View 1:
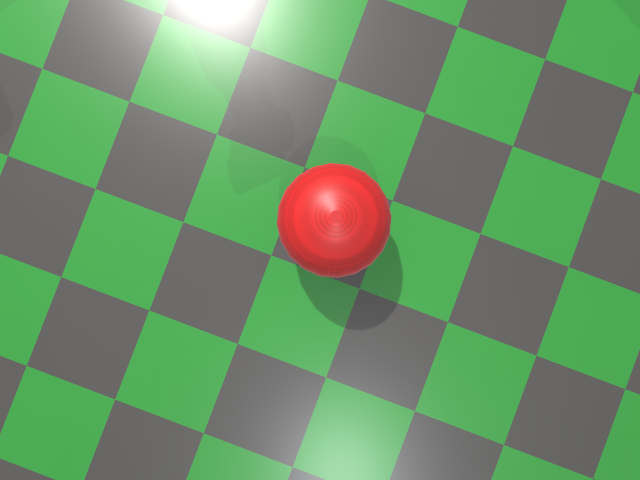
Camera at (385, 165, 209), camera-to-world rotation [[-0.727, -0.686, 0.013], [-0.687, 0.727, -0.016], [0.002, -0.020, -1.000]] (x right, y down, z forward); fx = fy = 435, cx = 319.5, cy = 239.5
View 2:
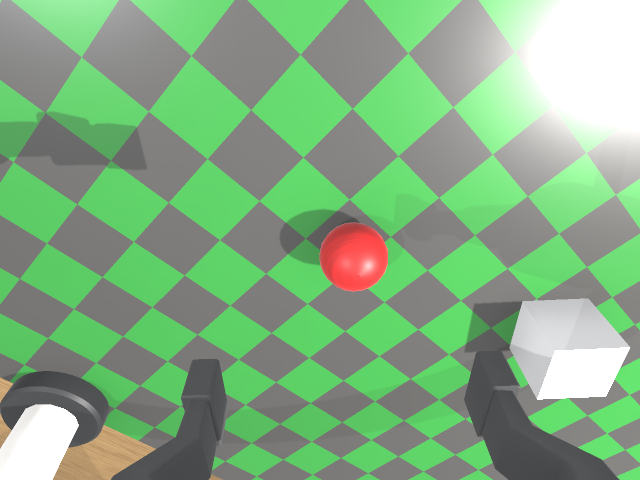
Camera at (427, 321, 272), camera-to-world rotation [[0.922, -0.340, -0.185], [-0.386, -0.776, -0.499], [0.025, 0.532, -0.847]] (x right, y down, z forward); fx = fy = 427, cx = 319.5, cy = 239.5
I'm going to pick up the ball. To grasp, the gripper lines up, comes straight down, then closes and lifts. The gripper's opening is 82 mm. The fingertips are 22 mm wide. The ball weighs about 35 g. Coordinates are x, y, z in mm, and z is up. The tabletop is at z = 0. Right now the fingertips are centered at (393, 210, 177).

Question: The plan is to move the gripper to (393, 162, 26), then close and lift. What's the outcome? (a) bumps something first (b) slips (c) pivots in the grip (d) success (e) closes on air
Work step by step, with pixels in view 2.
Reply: Open fingertips: (294, 247) and (413, 244)
Their height above the table: 26 mm
Way in: clear.
The fingers overlap it by 22 mm from their tips.
Width at the pads: 47 mm
Once gripped, the pads press on it about 10° from head-on.
Weight: about 35 g
Center of mass: (353, 256), 11 mm horizontally from the middle of where it's gripped
The pads can hold that.
Answer: d
